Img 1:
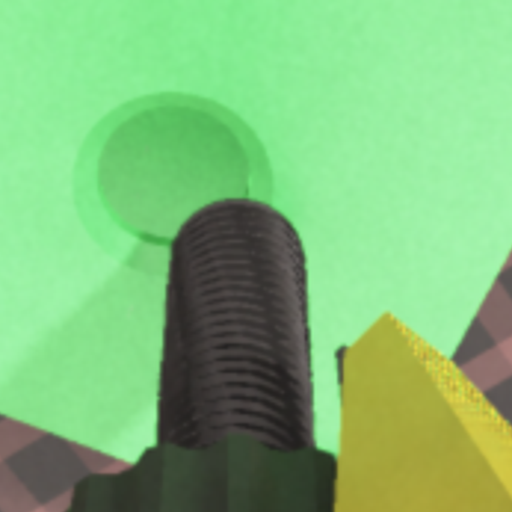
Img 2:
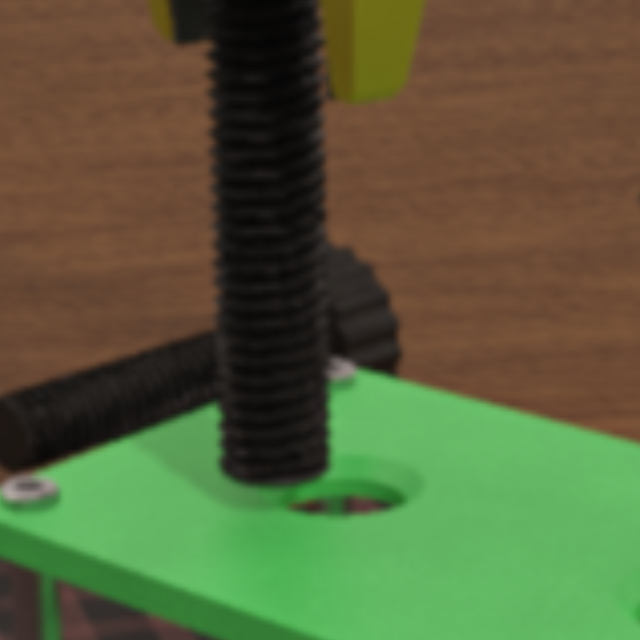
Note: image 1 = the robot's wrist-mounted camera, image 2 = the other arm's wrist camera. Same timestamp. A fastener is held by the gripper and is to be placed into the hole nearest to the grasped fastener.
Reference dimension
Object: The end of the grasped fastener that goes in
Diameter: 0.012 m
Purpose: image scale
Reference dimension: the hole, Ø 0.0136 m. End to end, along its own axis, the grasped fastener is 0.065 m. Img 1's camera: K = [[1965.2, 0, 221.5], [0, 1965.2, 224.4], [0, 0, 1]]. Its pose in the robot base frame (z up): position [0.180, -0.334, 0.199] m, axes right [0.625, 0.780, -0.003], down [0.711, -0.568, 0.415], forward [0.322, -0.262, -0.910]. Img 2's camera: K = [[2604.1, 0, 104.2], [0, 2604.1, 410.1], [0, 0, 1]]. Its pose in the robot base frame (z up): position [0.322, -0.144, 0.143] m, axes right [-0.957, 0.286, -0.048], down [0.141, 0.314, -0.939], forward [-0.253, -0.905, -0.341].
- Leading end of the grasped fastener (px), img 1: (237, 256)
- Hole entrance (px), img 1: (172, 186)
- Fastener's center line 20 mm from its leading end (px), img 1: (236, 368)
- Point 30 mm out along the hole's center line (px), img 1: (162, 348)
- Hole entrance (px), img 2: (341, 484)
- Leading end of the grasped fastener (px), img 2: (275, 469)
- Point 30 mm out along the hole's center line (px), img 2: (336, 207)
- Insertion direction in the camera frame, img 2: [0.05, 0.94, 0.34]
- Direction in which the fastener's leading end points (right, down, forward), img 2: [0.05, 0.94, 0.33]
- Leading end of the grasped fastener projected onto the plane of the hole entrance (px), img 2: (276, 499)
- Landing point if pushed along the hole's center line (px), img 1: (237, 241)
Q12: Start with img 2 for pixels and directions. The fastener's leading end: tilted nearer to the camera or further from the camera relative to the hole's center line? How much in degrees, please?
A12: 1° nearer
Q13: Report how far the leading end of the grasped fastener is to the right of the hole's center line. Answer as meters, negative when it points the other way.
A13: -0.0068
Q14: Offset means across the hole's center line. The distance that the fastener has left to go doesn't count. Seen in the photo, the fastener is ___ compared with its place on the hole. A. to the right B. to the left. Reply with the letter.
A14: B
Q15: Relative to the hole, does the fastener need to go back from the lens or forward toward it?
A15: Back from the lens, 3.7 mm.
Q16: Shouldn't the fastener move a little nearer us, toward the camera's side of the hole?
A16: No
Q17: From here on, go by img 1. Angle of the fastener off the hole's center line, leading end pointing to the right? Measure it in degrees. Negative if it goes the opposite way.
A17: 1
